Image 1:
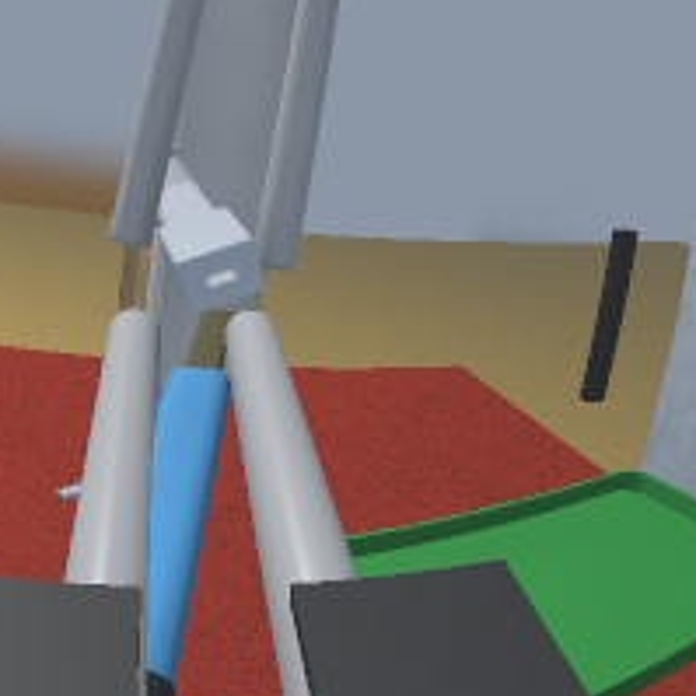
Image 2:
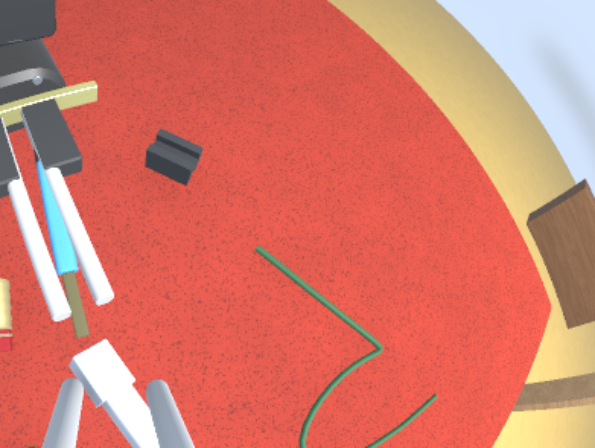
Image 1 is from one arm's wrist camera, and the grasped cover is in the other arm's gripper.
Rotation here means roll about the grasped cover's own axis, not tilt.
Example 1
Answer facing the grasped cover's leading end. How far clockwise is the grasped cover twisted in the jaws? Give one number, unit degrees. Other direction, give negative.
-16
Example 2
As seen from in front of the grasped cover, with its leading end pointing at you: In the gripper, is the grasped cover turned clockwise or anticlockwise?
anticlockwise
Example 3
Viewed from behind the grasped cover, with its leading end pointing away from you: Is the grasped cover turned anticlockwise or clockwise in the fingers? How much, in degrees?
clockwise, 16°
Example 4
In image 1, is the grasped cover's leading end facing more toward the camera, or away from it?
toward
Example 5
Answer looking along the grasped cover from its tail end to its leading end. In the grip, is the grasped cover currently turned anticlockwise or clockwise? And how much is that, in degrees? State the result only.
clockwise, 16°
